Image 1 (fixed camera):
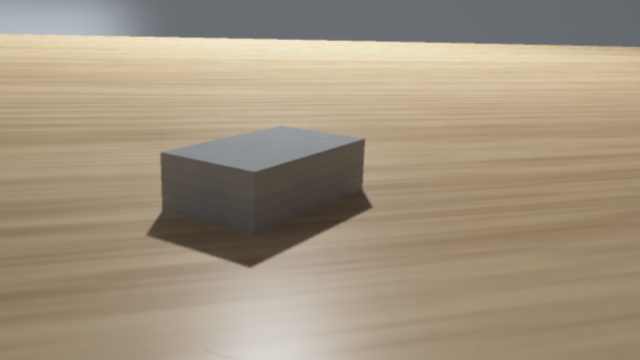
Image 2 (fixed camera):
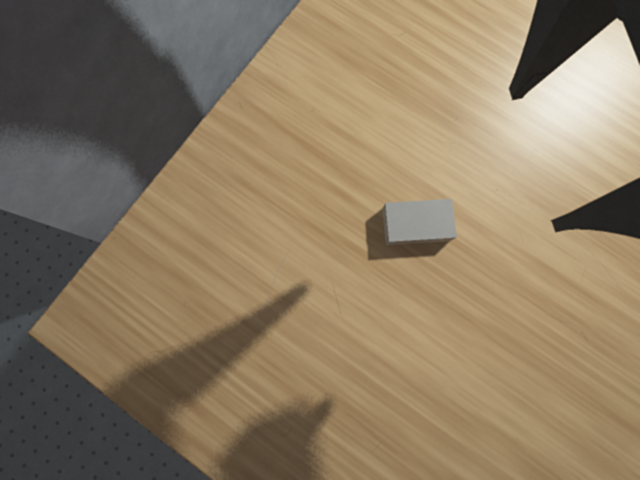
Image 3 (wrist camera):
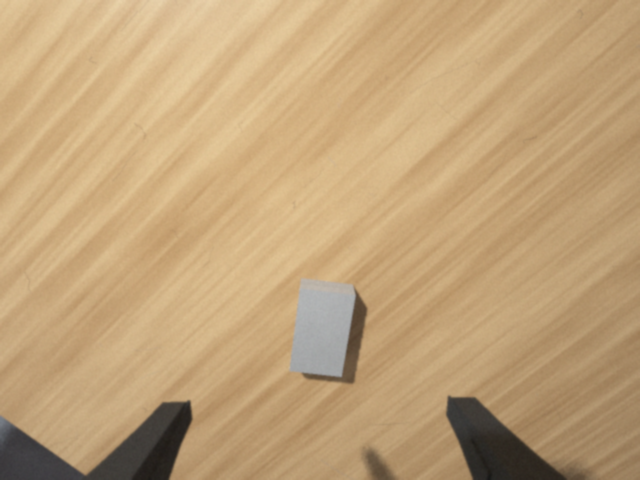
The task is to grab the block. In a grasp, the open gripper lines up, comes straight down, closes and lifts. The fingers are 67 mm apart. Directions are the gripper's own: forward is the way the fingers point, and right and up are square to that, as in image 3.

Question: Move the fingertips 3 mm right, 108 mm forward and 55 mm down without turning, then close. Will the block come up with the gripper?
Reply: Yes.
